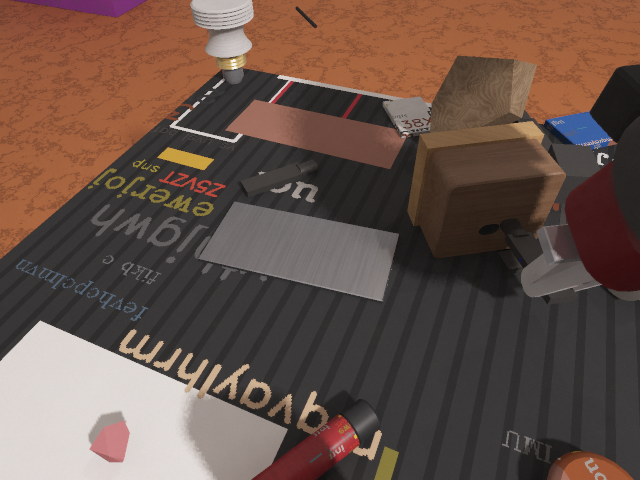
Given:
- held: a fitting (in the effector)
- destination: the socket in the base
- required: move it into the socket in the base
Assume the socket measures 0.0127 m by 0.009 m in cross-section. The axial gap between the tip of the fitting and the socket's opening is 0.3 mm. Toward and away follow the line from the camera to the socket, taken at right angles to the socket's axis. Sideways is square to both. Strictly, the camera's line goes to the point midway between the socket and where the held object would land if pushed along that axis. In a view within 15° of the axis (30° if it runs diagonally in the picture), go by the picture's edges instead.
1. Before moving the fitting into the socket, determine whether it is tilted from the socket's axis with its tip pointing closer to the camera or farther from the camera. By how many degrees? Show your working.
Tip at [508, 223]
50 mm back along its center line: [552, 285]
If it were straight, that would be at [549, 288]
The difference has a component of 1.3 px closer to the camera
At about 0.93 px/mm, that's 1.3 / 0.93 = 1.4 mm
Its back end leans asin(1.4 / 50) = 2° that way, so its tip points farther from the camera
Answer: 2 deg farther
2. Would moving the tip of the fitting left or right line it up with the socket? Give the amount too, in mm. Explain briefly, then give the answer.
Tip at [508, 223], socket at [489, 229]
Gap along the axis ≈ 0.3 mm
Pushed straight in, it lands at [508, 222]
Its miss has a component of 19.9 px right
Scale that way ≈ 1.75 px/mm
Offset = 19.9 / 1.75 = 11.4 mm
Answer: 11.4 mm left
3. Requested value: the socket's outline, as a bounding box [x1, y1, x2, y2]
[479, 223, 499, 234]
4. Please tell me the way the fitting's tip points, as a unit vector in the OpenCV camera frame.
[-0.16, -0.68, 0.71]
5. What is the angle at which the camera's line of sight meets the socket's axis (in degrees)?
53
